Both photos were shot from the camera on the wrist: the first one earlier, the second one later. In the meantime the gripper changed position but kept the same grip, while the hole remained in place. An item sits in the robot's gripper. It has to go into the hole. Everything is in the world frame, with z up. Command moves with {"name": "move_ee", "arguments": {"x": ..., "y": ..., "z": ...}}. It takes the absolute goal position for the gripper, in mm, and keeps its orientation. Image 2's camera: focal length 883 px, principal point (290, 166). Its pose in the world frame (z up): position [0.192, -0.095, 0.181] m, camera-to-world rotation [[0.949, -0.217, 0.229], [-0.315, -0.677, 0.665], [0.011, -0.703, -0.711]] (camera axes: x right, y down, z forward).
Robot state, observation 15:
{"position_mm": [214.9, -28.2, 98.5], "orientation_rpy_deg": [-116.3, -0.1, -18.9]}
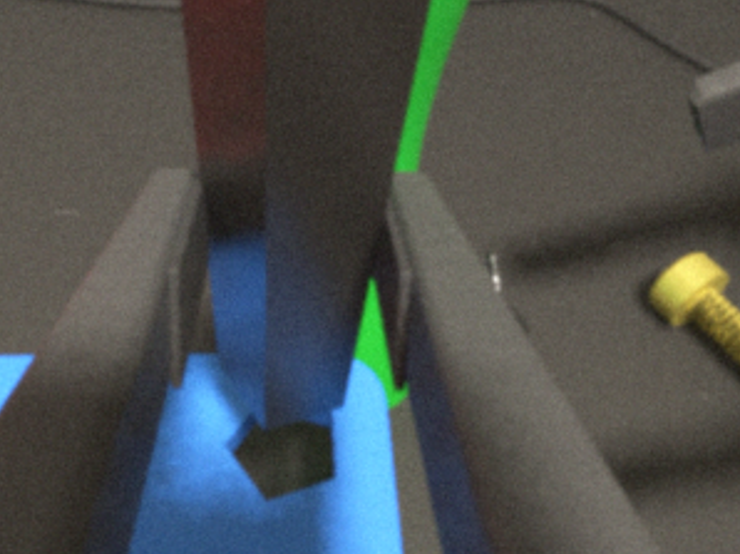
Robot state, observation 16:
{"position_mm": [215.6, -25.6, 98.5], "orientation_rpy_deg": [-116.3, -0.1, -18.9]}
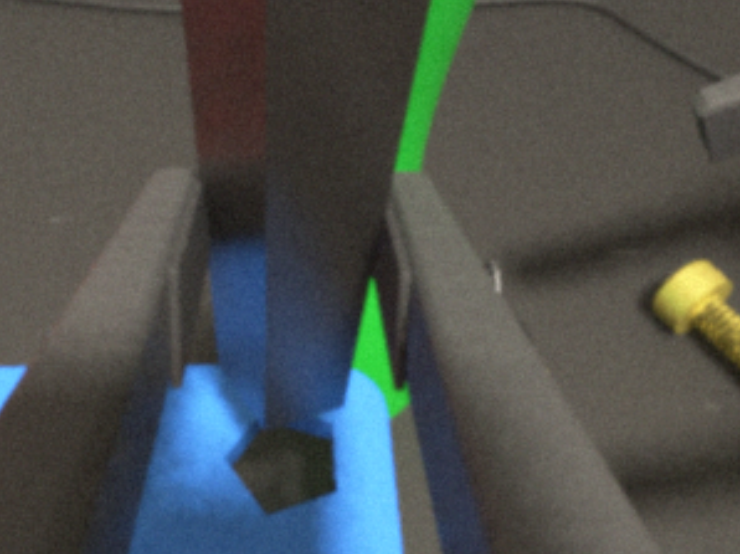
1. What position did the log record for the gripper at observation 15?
[214.9, -28.2, 98.5]
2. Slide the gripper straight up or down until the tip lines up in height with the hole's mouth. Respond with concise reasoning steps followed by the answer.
Now at [215.6, -25.6, 98.5]
Move by [0.0, 0.0, -27.8]
x: 215.6 + 0.0 = 215.6
y: -25.6 + 0.0 = -25.6
z: 98.5 - 27.8 = 70.7
Answer: {"name": "move_ee", "arguments": {"x": 215.6, "y": -25.6, "z": 70.7}}
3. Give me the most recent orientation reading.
[-116.3, -0.1, -18.9]
